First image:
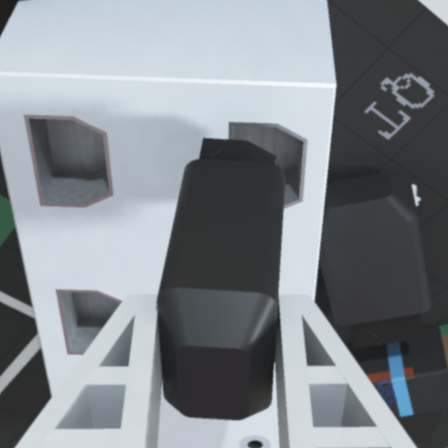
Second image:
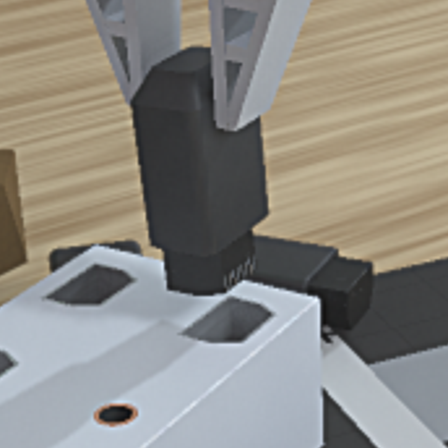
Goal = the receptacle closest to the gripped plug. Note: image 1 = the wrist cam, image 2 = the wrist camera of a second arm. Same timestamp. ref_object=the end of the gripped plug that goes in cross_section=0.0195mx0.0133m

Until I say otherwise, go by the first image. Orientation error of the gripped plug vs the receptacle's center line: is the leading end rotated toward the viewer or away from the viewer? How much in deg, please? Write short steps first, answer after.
If it were straight, the gripped plug would be seen about 36° from end-on
It's seen about 36° from end-on
Its tail end leans 36 - 36 = 0°
=> 0 deg

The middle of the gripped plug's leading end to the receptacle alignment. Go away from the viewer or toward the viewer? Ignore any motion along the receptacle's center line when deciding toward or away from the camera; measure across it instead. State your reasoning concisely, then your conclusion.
The first image: leading end at (239, 183), receptacle at (266, 170)
The second image: leading end at (216, 277), receptacle at (231, 321)
Let g be the gap along the axis, d the offset away from the first image's camera, and s the offset to the right in the first image
s ≈ -5.2 mm
In the first image it looks 2.5 mm out along the axis: 0.57 g + 0.82 d + 0.02 s = 2.5
In the second image it looks 9.9 mm out along the axis: 0.88 g - 0.39 d - 0.26 s = 9.9
Solving: g = 8.5 mm, d = -2.7 mm
=> away
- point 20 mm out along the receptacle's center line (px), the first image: (266, 234)
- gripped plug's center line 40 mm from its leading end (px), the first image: (219, 337)
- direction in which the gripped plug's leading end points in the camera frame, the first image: [0.04, -0.68, 0.73]
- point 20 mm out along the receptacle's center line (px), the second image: (226, 239)
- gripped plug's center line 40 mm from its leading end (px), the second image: (196, 104)
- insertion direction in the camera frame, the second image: [0.02, 0.83, 0.56]
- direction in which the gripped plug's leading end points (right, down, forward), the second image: [0.06, 0.84, 0.54]
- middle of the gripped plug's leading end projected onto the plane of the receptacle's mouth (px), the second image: (218, 311)
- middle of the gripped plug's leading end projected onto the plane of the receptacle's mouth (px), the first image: (240, 157)

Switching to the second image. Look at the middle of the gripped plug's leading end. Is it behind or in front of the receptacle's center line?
behind

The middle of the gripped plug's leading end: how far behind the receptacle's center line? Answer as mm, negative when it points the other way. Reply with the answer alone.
5.2

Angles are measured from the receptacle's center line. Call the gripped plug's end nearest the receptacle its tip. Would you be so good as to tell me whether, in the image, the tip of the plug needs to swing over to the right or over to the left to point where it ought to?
It needs to swing 2° over to the left.

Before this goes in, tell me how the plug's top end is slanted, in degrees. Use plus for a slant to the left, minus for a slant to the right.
+2°

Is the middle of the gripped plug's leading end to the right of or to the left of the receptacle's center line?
left

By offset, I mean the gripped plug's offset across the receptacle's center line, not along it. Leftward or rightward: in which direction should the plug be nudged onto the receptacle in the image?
Rightward
